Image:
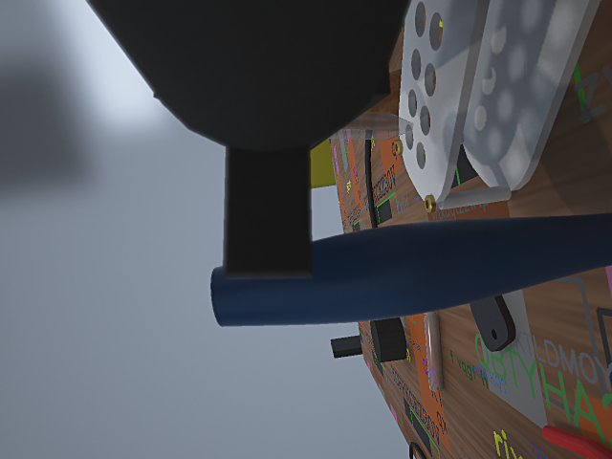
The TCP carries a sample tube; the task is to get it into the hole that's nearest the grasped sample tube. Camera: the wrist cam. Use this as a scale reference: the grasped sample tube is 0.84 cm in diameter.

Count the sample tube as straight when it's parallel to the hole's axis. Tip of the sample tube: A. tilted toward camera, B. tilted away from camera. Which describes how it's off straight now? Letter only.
A

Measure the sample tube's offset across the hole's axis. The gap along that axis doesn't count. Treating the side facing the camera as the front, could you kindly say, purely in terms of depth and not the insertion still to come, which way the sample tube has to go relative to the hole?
Toward the back

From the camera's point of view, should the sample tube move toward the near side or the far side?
Toward the far side.

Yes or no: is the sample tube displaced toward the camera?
Yes

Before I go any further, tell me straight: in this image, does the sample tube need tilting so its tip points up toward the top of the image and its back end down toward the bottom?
Yes

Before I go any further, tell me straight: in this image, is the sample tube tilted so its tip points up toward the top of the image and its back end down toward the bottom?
No

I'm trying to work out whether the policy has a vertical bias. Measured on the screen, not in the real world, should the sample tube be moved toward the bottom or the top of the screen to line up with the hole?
Top
